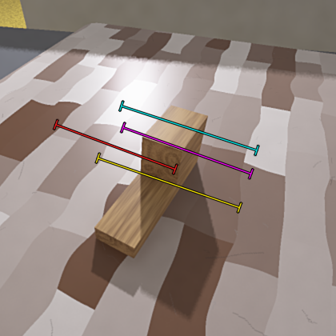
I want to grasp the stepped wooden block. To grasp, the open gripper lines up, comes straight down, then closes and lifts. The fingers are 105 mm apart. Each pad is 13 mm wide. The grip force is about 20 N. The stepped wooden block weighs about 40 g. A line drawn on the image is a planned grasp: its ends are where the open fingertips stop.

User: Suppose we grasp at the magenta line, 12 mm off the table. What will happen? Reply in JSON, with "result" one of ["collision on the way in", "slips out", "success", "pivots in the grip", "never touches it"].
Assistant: {"result": "success"}
